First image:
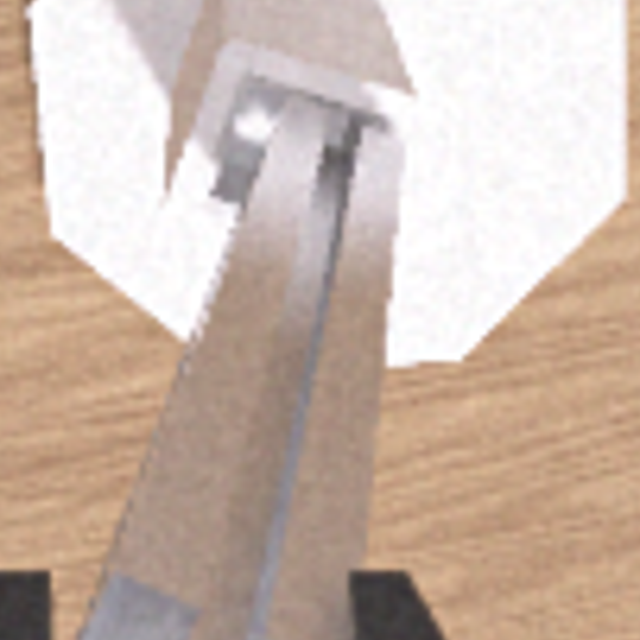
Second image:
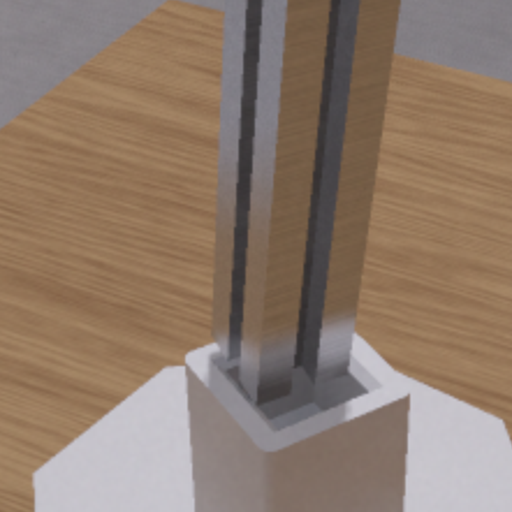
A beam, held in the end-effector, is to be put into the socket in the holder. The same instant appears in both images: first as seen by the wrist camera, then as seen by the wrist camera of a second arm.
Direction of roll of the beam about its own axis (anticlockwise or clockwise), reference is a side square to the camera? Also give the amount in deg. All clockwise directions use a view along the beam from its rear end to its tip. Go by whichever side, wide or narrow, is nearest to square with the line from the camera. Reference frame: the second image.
31 deg anticlockwise
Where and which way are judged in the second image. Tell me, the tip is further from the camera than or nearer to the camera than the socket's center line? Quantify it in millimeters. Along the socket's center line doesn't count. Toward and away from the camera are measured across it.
3.7 mm further
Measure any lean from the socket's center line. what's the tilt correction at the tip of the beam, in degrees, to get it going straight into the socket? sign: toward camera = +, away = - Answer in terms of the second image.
+8°
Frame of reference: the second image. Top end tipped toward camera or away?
toward
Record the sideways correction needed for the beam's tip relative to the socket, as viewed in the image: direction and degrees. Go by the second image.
Right, 4°
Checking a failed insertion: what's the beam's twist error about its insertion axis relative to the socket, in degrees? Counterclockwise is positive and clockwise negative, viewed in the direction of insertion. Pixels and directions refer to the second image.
-3°
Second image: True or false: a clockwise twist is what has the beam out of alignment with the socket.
True
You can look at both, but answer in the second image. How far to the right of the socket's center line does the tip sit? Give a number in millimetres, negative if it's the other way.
-3.4
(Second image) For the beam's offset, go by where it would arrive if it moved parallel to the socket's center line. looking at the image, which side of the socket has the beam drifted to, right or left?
left
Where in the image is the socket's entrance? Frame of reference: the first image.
(291, 164)
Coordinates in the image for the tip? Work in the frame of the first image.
(322, 171)
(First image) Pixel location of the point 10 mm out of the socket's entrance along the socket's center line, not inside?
(294, 188)
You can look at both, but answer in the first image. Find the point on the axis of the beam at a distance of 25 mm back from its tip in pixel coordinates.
(309, 226)
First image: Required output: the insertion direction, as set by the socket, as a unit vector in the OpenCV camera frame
[0.00, -0.28, 0.96]
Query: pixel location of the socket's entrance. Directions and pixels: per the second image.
(296, 373)
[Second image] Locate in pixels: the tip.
(279, 354)
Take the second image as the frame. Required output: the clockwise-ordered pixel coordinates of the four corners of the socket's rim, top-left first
(224, 362), (314, 328), (369, 384), (278, 422)
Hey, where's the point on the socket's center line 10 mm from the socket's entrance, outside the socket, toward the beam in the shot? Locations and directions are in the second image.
(296, 333)
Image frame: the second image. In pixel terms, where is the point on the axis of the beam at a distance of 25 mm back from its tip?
(287, 264)
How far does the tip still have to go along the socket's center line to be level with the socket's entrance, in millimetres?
1.8 mm
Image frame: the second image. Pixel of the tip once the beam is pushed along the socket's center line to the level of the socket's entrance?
(279, 361)
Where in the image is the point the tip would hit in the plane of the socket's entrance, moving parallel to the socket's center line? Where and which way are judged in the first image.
(322, 167)
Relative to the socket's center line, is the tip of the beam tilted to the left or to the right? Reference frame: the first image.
right
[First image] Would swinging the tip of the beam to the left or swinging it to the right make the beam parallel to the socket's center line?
left
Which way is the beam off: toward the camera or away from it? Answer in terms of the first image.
Away from the camera, 1.4 mm.
